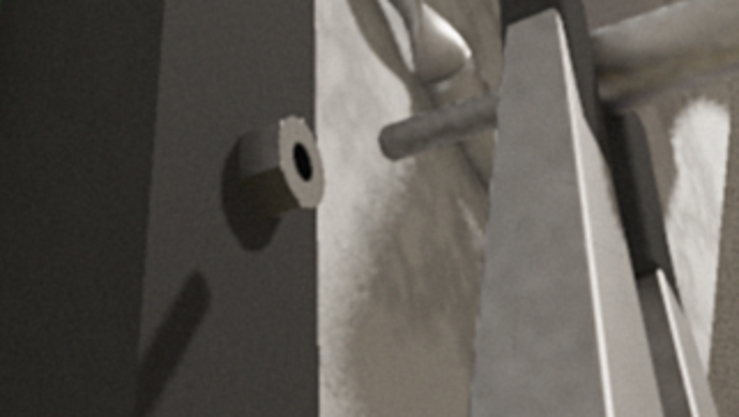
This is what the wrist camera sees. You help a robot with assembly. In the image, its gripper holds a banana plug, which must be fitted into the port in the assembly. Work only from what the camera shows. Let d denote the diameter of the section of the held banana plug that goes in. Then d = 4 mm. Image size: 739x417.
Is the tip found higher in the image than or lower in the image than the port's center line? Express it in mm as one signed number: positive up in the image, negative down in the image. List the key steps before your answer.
Tip at (384, 145), port at (302, 162)
Gap along the axis ≈ 10.6 mm
Pushed straight in, it lands at (298, 173)
Its miss has a component of 9.6 px down in the image
Scale that way ≈ 9.27 px/mm
Offset = 9.6 / 9.27 = 1.0 mm
=> -1.0
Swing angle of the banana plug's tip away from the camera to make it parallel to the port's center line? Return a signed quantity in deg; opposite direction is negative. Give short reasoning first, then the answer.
If it were straight, the banana plug would be seen about 68° from end-on
It's seen about 67° from end-on
Its tail end leans 68 - 67 = 1° towards the camera, so its tip points away from the camera
=> -1
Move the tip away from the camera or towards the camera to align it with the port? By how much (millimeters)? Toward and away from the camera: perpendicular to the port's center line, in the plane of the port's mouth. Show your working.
Tip at (384, 145), port at (302, 162)
Gap along the axis ≈ 10.6 mm
Pushed straight in, it lands at (298, 173)
Its miss has a component of 7.2 px towards the camera
Scale that way ≈ 3.99 px/mm
Offset = 7.2 / 3.99 = 1.8 mm
=> Away, 1.8 mm
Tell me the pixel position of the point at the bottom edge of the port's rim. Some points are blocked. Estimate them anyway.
(308, 182)
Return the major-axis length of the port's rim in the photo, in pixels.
42 px
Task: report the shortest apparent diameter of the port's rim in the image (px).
18 px
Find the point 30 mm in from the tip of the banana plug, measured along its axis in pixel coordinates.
(642, 61)
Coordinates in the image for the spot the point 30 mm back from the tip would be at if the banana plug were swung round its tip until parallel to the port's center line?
(643, 61)
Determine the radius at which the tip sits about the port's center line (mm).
2.1 mm
